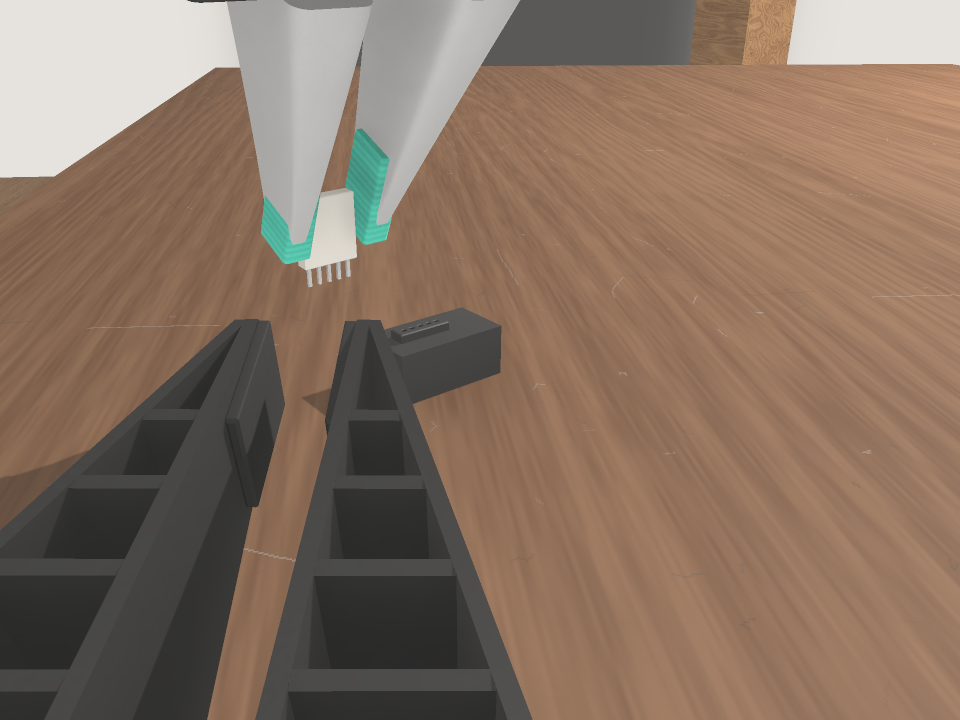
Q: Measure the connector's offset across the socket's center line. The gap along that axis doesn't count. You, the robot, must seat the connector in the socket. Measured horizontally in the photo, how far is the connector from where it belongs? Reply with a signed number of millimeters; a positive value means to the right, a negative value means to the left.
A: -29.6 mm

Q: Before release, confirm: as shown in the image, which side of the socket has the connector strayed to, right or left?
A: Left

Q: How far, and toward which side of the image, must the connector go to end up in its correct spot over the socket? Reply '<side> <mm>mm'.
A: right 29.6mm

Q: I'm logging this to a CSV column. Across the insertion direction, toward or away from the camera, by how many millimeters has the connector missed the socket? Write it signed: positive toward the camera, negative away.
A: 17.3

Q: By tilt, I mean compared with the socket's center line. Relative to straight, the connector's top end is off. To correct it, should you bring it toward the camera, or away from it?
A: away

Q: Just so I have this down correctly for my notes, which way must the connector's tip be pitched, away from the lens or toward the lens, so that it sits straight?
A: Toward
